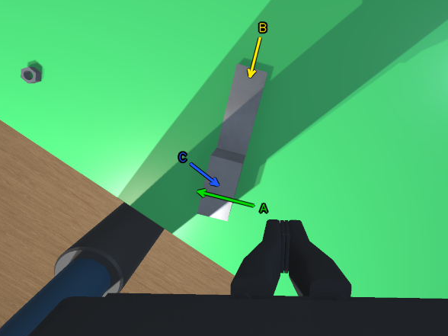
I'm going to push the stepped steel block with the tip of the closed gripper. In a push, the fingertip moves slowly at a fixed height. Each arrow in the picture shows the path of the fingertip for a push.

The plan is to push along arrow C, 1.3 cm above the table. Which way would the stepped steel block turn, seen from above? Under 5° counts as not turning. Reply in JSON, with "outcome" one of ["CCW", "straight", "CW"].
{"outcome": "CCW"}
